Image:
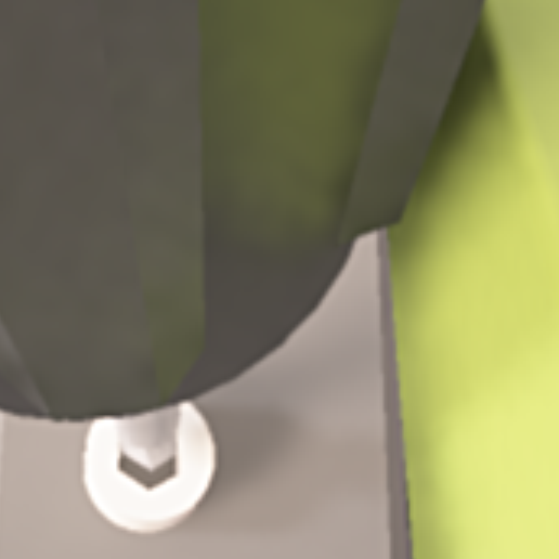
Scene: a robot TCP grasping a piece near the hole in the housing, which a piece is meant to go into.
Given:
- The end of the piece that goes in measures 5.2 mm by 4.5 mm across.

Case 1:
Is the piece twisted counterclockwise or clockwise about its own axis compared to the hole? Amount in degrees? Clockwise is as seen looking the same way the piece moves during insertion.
1.7° counterclockwise
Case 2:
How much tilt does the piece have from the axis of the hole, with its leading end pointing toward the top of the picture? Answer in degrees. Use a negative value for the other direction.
1.3
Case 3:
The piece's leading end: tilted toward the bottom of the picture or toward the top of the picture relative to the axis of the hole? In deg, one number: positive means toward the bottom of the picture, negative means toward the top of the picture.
-1.3
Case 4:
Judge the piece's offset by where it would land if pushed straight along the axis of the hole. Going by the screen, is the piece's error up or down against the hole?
The error is up on the screen.
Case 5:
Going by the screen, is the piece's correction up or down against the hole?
The correction is down on the screen.
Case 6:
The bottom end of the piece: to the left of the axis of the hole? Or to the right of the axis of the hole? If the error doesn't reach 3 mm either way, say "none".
none
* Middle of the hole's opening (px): (150, 453)
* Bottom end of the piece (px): (151, 436)
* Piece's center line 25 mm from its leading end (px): (137, 370)
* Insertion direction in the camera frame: [-0.04, 0.47, 0.88]
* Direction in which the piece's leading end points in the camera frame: [0.06, 0.45, 0.89]
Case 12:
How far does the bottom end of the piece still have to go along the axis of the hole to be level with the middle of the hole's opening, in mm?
Can't tell exactly from nearly end-on: probably 0 to 13 mm. A look from the side would help.
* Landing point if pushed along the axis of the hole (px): (148, 443)
